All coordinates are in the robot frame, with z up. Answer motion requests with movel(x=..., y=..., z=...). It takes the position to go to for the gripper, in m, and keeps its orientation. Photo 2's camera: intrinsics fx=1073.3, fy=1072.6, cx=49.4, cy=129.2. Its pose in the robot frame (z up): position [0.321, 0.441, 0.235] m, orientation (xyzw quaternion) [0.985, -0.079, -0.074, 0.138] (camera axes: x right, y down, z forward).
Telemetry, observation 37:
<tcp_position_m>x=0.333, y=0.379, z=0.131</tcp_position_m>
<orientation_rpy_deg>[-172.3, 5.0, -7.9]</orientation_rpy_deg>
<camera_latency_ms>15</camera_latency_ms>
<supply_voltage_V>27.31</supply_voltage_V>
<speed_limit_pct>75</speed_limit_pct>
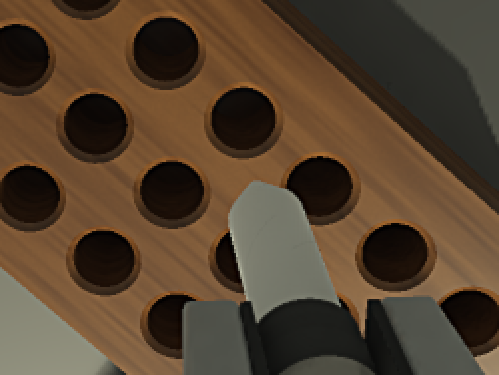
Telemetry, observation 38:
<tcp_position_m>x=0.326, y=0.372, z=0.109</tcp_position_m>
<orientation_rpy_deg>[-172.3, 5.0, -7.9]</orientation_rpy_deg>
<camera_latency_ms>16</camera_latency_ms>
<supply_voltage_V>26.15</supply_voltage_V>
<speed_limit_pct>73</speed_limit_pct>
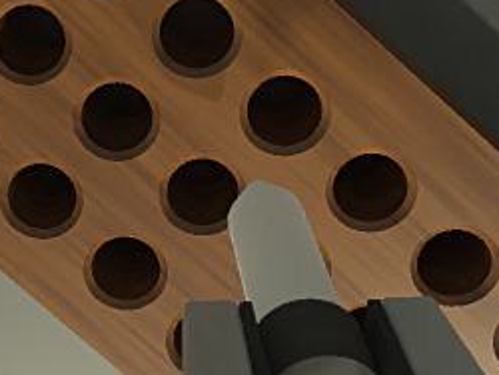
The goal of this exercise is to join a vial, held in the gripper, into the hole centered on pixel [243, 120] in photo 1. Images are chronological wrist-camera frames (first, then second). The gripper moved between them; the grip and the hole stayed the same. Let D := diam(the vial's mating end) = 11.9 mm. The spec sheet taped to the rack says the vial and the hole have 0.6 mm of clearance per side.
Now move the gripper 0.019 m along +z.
movel(x=0.326, y=0.372, z=0.128)
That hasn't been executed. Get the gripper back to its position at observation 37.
movel(x=0.333, y=0.379, z=0.131)
